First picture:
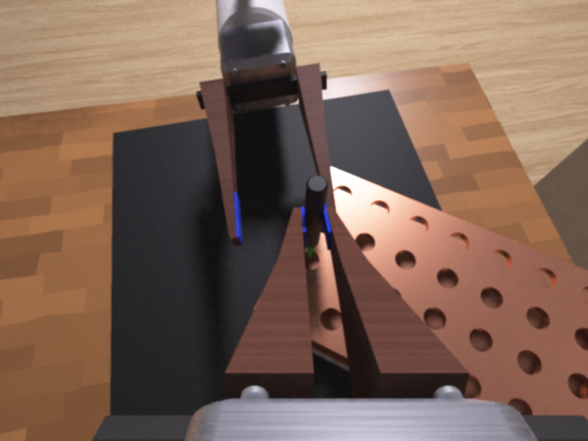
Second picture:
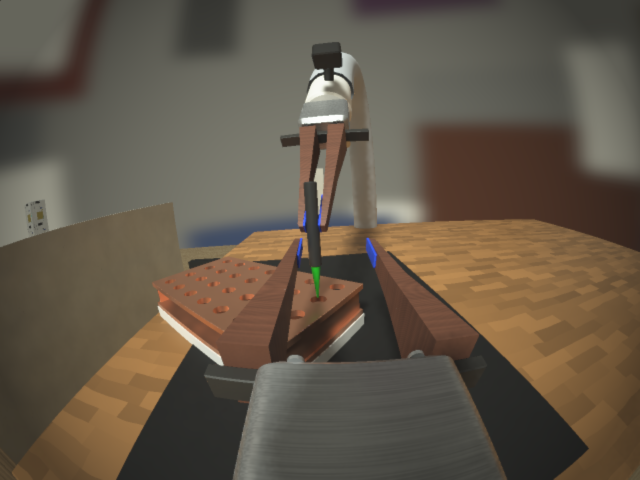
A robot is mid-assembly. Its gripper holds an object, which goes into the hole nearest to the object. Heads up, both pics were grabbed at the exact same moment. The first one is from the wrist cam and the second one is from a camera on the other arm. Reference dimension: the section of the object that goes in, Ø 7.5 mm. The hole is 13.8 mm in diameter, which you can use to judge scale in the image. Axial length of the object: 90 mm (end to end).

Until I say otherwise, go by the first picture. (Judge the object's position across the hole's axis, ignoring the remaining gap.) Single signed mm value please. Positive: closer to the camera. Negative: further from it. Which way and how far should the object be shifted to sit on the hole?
1.5
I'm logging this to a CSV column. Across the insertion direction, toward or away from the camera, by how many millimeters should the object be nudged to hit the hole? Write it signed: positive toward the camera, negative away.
1.5
